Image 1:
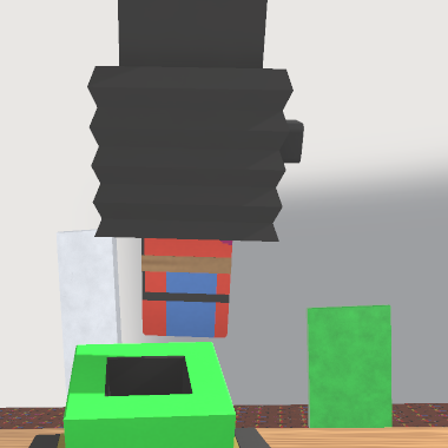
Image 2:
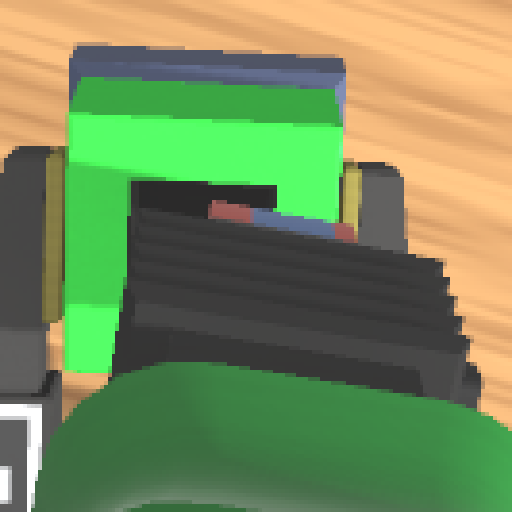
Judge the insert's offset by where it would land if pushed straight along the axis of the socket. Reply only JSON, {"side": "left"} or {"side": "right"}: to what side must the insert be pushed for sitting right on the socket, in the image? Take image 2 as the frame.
{"side": "left"}
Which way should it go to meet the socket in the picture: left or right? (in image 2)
Left
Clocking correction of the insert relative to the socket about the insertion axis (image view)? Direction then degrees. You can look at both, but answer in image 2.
CCW 7.7 deg
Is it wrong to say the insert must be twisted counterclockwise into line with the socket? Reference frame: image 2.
No
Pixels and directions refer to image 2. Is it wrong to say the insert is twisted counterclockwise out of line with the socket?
Yes
